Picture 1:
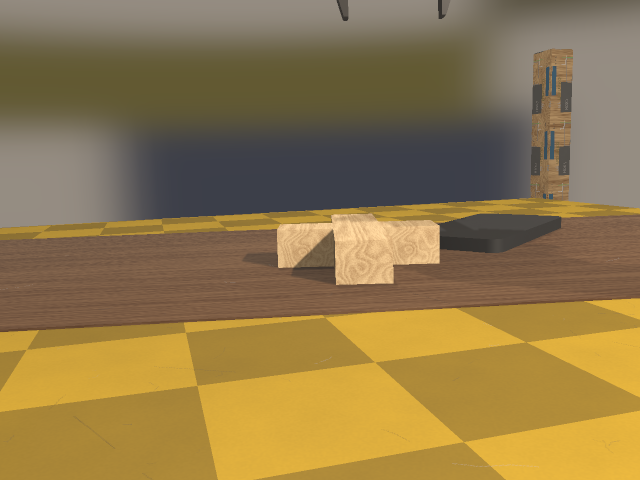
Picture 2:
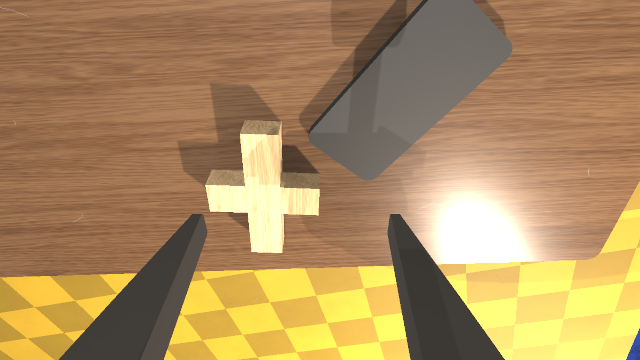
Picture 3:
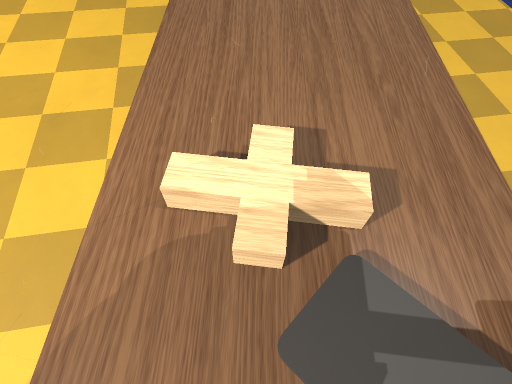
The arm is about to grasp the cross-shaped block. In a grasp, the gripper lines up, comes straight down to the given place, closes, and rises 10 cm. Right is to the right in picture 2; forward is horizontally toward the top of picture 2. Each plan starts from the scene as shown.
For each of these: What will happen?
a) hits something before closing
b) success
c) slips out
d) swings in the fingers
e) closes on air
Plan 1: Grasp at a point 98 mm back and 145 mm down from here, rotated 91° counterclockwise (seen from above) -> b
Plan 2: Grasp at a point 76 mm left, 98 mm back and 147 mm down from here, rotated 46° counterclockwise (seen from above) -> a
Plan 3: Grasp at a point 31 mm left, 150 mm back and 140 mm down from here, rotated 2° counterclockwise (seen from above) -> b
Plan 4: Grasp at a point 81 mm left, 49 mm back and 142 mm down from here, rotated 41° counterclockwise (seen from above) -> e
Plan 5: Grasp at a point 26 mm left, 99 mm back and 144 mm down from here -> a
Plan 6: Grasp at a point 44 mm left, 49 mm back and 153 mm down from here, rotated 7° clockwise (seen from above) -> a
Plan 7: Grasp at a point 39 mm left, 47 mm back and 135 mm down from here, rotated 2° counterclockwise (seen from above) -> b
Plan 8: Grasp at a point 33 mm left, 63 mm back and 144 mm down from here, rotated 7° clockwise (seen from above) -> b
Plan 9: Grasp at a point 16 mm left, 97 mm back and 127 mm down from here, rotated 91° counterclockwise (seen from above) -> e
